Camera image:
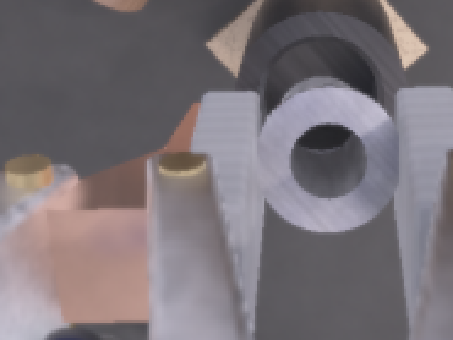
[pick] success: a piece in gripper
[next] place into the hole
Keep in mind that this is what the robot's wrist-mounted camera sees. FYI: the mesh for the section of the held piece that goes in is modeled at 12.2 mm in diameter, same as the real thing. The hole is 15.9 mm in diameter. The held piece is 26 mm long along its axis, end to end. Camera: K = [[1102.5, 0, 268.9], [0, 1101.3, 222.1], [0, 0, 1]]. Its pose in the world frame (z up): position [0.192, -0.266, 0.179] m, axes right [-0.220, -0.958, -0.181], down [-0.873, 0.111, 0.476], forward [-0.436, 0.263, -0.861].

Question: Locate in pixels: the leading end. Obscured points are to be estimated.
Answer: [321, 122]
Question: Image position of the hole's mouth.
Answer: [321, 98]
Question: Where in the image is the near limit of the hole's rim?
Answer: [321, 42]
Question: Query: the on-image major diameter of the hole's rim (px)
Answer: 113 px
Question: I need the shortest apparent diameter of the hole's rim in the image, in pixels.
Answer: 109 px
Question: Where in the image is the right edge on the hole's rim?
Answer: [377, 97]
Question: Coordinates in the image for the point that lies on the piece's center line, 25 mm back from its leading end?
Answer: [328, 159]
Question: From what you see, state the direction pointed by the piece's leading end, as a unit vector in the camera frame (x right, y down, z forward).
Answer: [0.01, -0.25, 0.97]
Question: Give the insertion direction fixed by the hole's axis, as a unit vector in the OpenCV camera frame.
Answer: [0.04, -0.37, 0.93]
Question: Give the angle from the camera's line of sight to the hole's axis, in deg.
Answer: 15 degrees
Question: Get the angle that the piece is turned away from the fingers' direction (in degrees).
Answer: 14 degrees
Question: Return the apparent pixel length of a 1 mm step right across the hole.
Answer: 7.1
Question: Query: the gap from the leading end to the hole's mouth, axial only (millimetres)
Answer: 8.3 mm
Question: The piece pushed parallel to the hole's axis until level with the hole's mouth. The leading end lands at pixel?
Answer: [321, 105]
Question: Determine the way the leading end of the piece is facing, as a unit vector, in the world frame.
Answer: [-0.20, 0.21, -0.96]
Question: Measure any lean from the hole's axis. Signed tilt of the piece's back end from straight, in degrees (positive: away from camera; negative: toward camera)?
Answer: -7°
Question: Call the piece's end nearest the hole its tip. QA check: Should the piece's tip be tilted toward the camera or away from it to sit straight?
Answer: The tip should be tilted 7° toward the camera.
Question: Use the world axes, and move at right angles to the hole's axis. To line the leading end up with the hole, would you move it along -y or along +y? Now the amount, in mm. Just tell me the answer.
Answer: -y, 0.1 mm
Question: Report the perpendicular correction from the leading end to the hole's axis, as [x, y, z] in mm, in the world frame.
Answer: [1.1, -0.1, -0.1]
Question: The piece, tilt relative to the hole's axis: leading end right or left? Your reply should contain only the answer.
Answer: Left
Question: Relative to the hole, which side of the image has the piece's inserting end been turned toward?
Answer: Left
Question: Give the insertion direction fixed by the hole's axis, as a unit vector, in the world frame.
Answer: [-0.09, 0.16, -0.98]
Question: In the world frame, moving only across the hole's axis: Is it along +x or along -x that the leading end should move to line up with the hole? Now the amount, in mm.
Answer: +x, 1.1 mm
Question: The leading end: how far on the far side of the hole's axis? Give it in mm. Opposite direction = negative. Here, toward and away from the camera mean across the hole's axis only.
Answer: 1.1
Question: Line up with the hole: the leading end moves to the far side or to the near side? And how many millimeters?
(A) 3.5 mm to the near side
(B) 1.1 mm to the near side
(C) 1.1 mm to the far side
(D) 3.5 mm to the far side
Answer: B
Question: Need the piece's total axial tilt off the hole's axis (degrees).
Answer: 7 degrees
